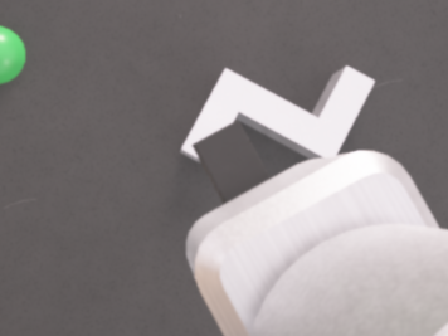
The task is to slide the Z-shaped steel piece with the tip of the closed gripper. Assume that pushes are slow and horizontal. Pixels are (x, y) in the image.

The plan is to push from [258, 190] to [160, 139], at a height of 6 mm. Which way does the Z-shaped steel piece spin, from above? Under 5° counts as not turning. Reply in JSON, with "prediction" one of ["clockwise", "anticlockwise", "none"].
{"prediction": "clockwise"}
